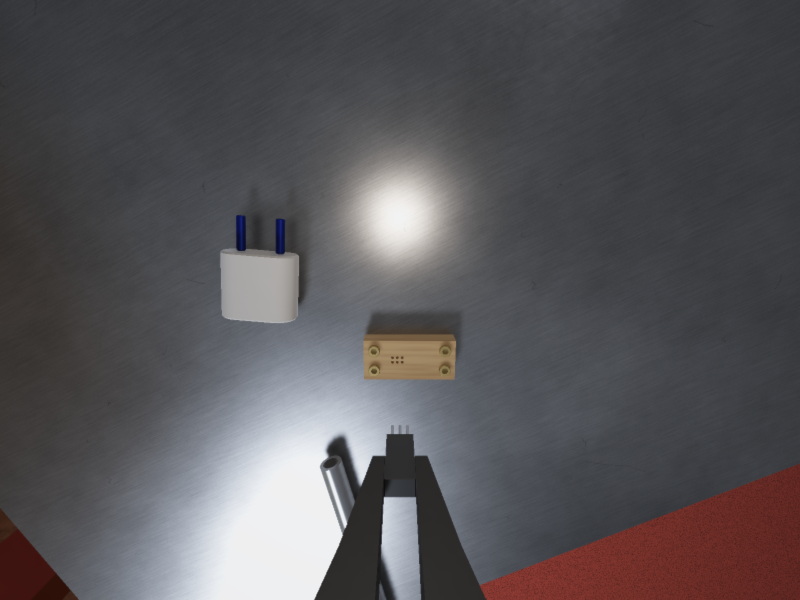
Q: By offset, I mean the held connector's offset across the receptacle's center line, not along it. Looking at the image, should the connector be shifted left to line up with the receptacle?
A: Yes

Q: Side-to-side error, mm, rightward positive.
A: 1 mm

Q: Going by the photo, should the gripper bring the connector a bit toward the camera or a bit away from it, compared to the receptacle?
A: A bit away from the camera, 2 mm.
